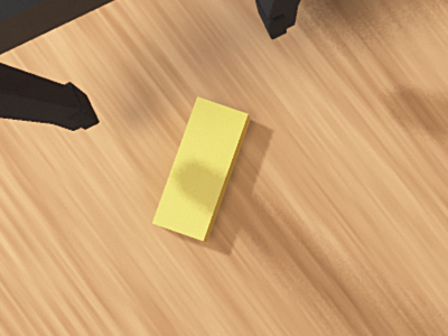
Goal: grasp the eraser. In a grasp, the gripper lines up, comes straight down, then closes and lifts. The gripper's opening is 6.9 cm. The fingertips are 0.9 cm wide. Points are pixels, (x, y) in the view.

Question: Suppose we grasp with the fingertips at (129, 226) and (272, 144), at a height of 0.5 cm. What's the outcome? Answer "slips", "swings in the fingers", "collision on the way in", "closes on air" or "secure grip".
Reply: secure grip
